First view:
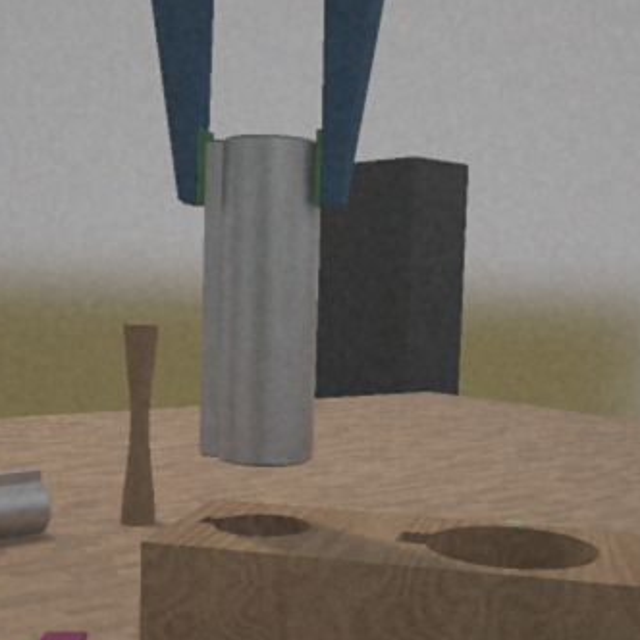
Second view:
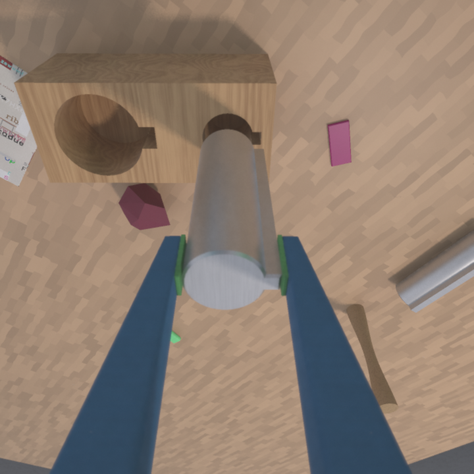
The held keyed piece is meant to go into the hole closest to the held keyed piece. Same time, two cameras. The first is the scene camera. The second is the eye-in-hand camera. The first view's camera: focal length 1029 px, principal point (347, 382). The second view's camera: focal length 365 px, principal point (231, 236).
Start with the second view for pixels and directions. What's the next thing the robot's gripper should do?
It's lined up and straight, so guide it straight in.
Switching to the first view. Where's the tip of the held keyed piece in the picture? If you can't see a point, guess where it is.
(264, 459)
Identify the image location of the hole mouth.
(262, 524)
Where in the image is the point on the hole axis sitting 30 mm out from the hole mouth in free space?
(264, 432)
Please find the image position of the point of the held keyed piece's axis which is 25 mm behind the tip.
(266, 381)
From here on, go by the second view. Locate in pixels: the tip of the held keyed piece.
(227, 154)
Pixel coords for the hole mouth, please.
(227, 138)
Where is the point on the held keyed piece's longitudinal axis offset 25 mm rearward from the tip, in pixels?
(226, 177)
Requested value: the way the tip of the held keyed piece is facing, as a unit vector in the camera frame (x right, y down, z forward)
[0.00, -0.64, 0.77]
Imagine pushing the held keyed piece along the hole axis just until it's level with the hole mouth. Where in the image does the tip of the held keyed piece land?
(227, 138)
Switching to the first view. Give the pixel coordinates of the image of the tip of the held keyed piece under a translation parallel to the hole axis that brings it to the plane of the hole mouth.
(262, 524)
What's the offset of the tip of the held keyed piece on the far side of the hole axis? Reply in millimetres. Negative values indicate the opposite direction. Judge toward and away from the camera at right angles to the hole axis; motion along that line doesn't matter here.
0.0
